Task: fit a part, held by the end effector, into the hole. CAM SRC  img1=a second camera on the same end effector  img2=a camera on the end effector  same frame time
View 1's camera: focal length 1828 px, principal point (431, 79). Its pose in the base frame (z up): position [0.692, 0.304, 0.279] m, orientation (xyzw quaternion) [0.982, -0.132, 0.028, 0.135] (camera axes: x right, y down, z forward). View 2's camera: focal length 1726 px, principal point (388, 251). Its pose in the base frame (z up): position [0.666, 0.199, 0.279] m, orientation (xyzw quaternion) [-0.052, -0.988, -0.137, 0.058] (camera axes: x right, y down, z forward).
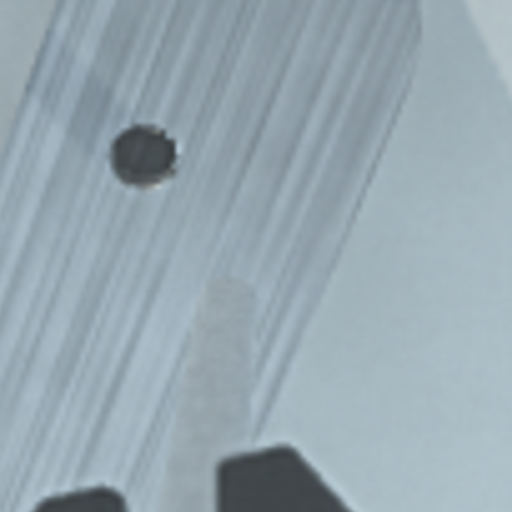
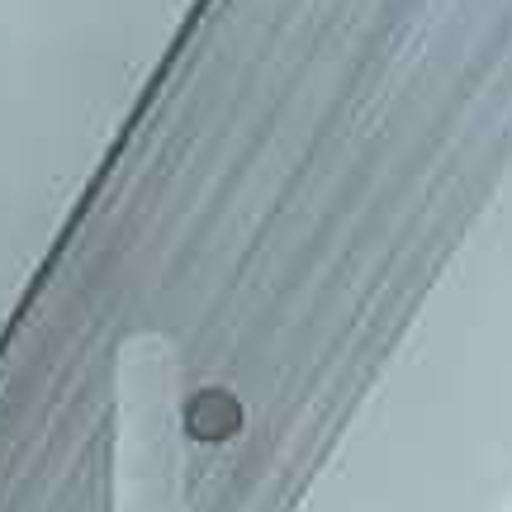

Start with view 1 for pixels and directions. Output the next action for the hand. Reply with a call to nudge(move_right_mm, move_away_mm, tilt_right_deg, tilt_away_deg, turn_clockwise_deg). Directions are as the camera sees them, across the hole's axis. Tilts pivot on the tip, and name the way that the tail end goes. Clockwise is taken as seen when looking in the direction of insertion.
nudge(-8.6, -8.4, 2, 4, 0)
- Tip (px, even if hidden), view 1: (227, 304)
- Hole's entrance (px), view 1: (144, 157)
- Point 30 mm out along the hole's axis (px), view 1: (119, 278)
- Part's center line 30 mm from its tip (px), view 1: (210, 437)
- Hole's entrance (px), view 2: (211, 417)
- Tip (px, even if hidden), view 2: (148, 356)
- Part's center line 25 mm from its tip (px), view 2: (149, 489)
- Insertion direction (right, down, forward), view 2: [-0.13, -0.26, 0.96]
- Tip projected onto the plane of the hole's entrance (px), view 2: (148, 314)
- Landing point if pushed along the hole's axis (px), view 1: (229, 254)
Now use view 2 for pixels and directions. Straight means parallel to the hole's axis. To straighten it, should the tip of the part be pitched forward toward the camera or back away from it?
The tip should be pitched back away from the camera.
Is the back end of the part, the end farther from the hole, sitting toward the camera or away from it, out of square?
Away from it
